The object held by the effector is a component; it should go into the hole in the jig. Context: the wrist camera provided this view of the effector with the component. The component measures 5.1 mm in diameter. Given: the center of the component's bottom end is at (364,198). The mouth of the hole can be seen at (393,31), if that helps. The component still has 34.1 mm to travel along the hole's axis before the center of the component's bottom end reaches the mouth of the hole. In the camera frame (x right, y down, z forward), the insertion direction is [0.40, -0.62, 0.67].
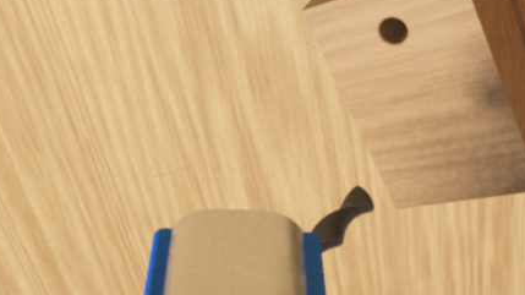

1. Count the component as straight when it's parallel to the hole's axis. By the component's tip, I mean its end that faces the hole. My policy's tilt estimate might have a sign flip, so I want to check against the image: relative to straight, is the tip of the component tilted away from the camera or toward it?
The tip is tilted away from the camera.

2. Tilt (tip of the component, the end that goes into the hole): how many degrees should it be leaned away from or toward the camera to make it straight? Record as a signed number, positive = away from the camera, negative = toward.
-11°

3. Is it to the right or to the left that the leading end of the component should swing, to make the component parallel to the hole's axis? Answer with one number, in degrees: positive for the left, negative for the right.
10

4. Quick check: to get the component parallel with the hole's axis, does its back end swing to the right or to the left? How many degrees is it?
10° right

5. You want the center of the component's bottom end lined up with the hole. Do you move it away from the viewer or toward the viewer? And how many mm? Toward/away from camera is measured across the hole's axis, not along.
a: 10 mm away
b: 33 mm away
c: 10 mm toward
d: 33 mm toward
c

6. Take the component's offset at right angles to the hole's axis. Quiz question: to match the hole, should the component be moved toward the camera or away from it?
Toward it
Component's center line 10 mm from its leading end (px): (340,223)
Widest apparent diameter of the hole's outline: 30 px
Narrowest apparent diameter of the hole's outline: 26 px
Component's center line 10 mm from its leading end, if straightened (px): (345,236)
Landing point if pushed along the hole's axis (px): (418,92)
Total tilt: 15°
